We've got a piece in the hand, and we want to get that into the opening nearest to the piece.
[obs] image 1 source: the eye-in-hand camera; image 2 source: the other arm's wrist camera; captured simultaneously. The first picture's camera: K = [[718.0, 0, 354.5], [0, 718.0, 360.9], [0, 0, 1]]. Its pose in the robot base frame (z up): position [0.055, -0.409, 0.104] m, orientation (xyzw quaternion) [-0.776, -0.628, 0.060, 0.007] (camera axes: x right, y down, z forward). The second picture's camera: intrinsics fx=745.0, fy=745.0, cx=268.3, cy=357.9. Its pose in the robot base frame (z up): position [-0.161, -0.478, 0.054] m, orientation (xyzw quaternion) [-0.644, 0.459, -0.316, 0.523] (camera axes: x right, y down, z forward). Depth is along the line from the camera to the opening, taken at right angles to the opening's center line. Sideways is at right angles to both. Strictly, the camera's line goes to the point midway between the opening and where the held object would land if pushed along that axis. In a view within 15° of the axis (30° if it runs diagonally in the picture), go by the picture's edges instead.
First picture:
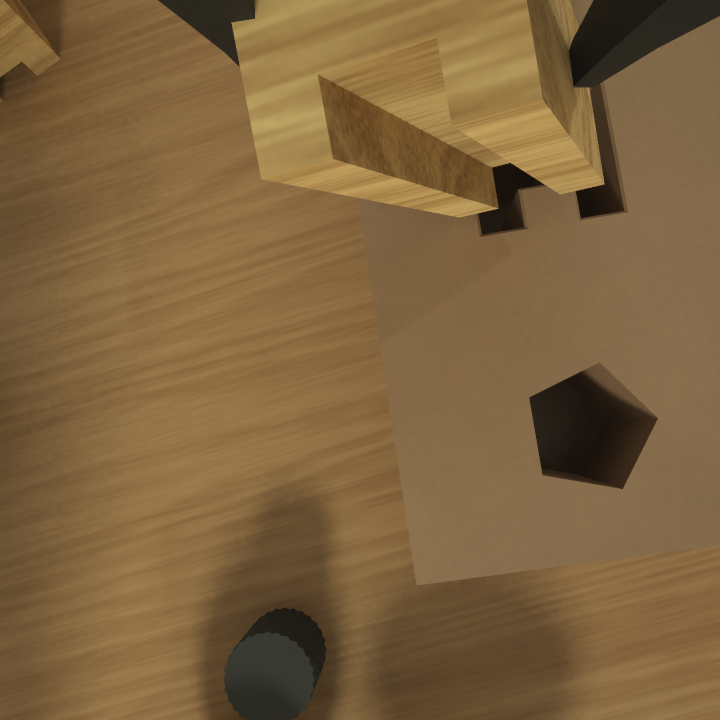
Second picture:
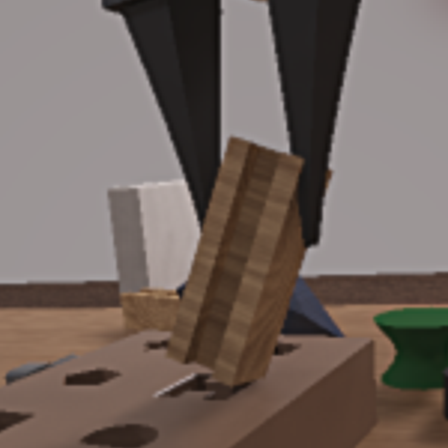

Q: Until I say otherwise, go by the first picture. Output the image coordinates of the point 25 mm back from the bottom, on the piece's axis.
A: (477, 93)

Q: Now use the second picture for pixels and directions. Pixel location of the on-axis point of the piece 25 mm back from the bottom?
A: (243, 281)

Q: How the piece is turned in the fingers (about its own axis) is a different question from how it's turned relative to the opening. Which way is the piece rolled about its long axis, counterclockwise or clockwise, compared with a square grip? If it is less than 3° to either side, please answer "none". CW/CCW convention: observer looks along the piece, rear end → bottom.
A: Counterclockwise

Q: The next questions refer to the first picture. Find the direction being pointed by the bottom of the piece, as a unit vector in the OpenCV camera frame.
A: [0.38, -0.13, 0.91]

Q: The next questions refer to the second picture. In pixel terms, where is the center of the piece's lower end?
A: (216, 367)

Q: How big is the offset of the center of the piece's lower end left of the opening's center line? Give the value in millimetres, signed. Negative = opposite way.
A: -3

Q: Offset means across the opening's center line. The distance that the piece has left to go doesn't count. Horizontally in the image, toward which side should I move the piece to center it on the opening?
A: The left.

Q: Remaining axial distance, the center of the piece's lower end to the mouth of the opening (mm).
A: 6 mm

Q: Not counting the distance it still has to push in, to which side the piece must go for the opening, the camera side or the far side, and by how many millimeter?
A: To the far side, 4 mm.

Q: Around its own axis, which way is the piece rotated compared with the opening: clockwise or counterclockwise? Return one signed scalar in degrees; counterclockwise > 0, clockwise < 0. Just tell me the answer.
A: 0

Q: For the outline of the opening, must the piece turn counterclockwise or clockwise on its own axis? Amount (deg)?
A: 0°

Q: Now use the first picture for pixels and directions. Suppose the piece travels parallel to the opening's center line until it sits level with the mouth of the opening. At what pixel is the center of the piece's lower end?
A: (511, 145)

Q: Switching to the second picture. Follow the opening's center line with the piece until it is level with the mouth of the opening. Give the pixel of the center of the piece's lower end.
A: (218, 389)

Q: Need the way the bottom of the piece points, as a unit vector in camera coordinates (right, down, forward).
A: [-0.30, 0.92, 0.24]

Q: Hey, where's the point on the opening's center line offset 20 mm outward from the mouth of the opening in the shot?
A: (202, 316)

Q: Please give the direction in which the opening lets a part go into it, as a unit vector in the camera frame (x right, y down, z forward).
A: [0.07, 0.96, 0.25]

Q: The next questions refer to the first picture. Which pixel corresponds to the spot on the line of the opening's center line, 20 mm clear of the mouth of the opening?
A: (568, 94)

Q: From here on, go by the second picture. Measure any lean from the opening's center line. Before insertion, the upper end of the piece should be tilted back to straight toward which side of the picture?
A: Left

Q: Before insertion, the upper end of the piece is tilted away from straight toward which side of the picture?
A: Right

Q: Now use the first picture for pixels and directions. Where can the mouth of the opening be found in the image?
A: (540, 154)

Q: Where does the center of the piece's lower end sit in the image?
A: (517, 129)

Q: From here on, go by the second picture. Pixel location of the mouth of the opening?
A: (209, 385)
